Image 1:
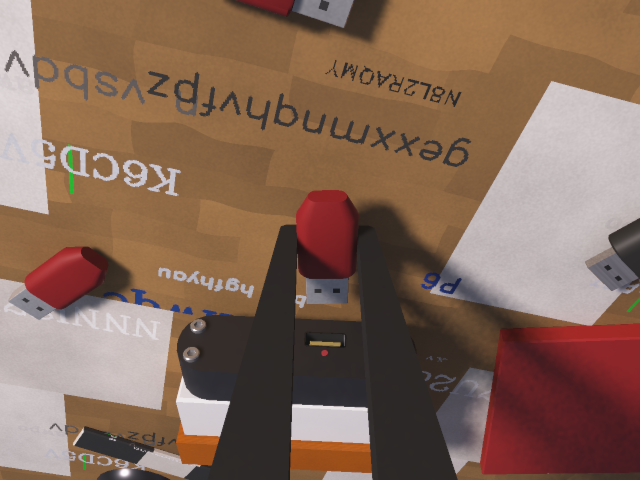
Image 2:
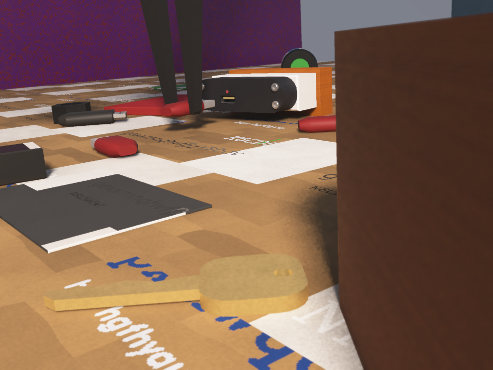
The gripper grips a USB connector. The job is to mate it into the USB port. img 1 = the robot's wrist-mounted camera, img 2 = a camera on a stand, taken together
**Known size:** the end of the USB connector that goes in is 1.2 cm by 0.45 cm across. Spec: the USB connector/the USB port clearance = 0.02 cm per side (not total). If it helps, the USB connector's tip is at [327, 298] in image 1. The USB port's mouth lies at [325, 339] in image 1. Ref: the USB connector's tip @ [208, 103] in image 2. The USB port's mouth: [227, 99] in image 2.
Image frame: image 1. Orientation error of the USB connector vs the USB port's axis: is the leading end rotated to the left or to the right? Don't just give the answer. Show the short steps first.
Leading end at [327, 298]
30 mm back along its center line: [327, 220]
If it were straight, that would be at [330, 221]
The difference has a component of 3.3 px to the left
At about 3.87 px/mm, that's 3.3 / 3.87 = 0.9 mm
Its back end leans asin(0.9 / 30) = 2° that way, so its leading end points to the right
So: right

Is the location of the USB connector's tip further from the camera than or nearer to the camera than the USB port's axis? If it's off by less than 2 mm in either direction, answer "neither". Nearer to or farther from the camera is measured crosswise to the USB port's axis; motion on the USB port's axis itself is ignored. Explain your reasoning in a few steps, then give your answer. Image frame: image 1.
Image 1: leading end at [327, 298], USB port at [325, 339]
Image 2: leading end at [208, 103], USB port at [227, 99]
Let g be the gap along the axis, d the offset away from image 1's camera, and s the offset to the right in image 1
s ≈ 0.0 mm
In image 1 it looks 11.9 mm out along the axis: 0.61 g + 0.79 d = 11.9
In image 2 it looks 0.2 mm across the axis (down is positive): 0.99 d - 0.15 s = 0.2
Solving: g = 19.2 mm, d = 0.2 mm
So: neither

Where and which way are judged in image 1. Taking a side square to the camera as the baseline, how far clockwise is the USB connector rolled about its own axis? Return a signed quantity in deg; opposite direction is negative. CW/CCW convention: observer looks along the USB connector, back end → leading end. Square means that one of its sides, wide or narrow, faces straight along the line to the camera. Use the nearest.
-1
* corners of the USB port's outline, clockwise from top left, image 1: [305, 332], [345, 334], [344, 347], [305, 345]
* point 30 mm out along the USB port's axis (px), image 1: [328, 273]
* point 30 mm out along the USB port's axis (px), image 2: [196, 105]
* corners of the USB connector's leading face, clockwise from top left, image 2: [201, 100], [214, 99], [215, 106], [201, 106]
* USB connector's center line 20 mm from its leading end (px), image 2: [186, 107]
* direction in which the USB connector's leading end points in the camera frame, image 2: [0.61, -0.25, 0.75]
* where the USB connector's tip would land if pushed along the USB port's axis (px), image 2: [227, 99]
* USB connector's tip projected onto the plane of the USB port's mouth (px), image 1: [325, 339]
